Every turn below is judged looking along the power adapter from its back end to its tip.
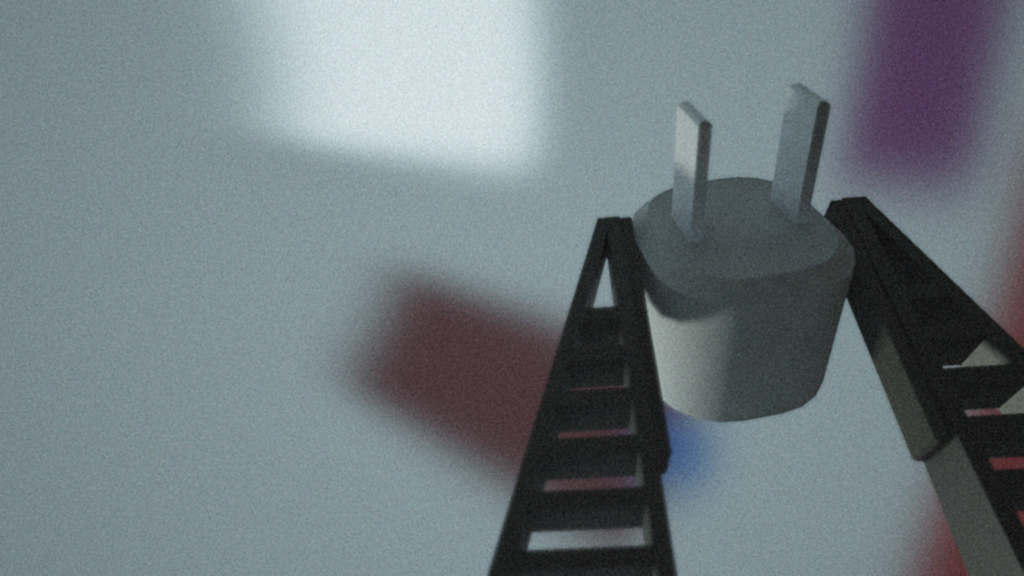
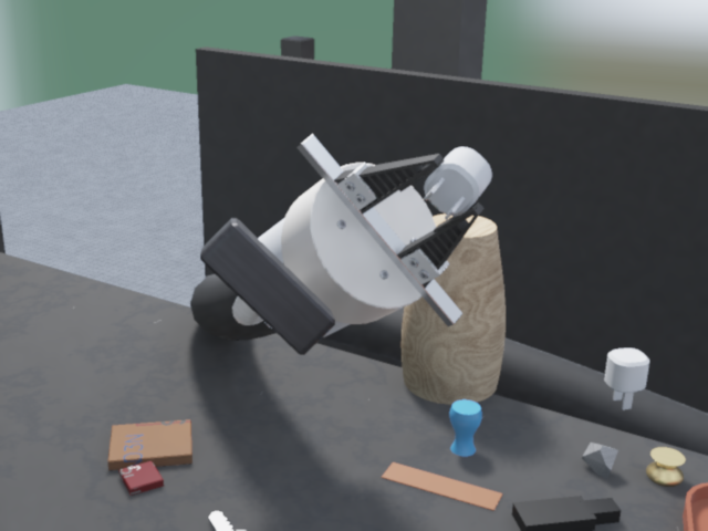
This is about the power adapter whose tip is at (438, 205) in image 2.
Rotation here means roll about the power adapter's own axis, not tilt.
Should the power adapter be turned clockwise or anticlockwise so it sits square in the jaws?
Anticlockwise

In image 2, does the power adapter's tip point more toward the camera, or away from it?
Toward
